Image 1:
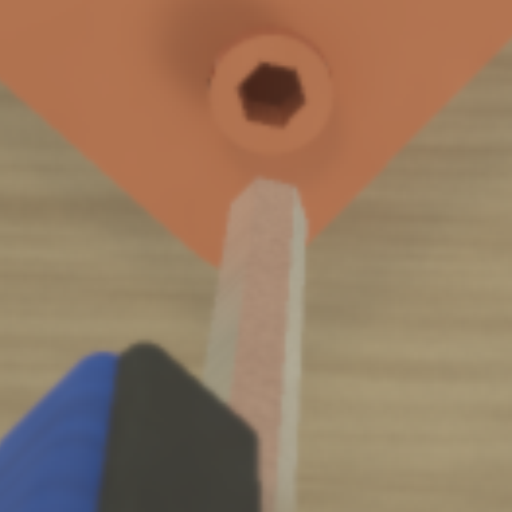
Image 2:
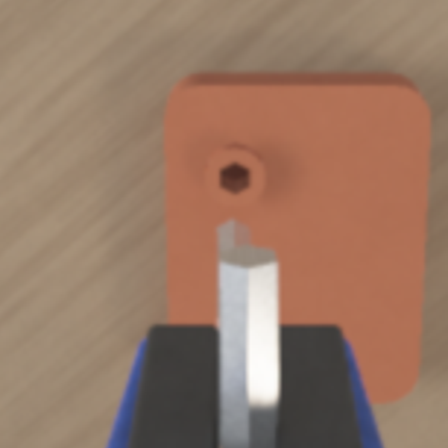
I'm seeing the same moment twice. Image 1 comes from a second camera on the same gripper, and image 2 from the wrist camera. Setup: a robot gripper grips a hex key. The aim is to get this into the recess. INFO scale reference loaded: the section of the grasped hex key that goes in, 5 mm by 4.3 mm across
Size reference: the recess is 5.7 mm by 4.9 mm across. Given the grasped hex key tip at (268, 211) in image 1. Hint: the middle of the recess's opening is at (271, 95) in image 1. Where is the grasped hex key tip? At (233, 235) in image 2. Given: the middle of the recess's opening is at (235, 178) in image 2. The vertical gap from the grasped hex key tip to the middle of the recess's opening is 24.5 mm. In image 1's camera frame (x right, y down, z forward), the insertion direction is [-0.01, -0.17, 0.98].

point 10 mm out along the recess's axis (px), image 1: (274, 133)
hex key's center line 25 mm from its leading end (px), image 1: (251, 384)
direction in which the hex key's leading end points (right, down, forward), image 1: [0.05, -0.19, 0.98]
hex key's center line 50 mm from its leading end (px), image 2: (244, 431)
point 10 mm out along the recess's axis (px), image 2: (234, 202)
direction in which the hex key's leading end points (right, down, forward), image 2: [-0.03, -0.22, 0.97]
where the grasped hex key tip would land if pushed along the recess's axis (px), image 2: (235, 172)
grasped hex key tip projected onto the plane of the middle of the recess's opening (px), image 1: (262, 104)
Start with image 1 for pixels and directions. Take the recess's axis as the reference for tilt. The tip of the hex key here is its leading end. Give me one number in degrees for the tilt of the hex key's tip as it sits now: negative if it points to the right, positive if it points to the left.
-3°
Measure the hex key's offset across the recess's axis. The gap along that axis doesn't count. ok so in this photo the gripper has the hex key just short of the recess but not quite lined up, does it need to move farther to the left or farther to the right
farther to the right
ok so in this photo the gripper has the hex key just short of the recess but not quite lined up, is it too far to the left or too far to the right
too far to the left
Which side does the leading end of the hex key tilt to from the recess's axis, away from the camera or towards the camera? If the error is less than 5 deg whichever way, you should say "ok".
ok
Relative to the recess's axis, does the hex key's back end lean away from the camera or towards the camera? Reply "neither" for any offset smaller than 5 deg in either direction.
neither
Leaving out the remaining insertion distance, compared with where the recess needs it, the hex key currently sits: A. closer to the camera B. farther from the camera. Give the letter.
B
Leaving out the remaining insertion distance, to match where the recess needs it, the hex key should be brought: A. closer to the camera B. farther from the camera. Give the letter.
A
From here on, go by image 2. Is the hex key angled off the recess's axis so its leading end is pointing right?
no
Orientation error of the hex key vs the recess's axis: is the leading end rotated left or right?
left
